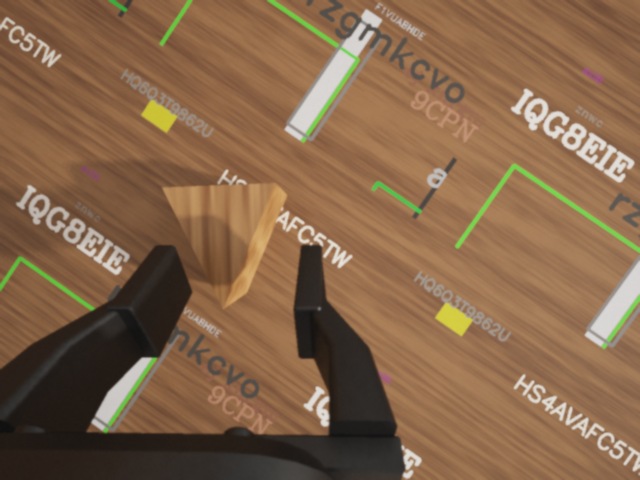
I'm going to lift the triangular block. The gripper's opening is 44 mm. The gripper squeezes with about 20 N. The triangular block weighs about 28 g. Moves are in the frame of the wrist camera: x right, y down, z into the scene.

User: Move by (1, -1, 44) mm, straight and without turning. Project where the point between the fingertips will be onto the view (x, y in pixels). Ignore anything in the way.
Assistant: (267, 260)

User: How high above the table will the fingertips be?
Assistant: 7 mm

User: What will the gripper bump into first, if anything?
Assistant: The triangular block
